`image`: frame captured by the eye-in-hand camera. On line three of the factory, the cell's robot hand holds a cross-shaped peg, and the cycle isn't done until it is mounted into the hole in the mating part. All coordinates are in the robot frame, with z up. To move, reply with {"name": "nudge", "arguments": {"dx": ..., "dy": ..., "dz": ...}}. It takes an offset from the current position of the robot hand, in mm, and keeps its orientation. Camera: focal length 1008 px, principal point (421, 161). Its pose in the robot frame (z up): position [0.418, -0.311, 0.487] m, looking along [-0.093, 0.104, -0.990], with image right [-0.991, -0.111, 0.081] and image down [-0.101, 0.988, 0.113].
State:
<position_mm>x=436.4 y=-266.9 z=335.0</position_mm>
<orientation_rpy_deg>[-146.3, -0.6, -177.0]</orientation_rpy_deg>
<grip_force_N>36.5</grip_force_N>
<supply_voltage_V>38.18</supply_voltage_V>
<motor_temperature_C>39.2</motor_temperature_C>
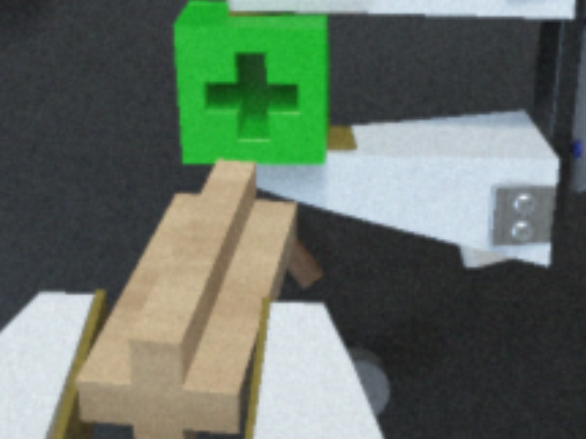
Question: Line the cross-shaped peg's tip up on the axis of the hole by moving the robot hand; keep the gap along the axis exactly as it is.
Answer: {"name": "nudge", "arguments": {"dx": 3.9, "dy": 1.4, "dz": -0.5}}

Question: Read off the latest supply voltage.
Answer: 38.18 V
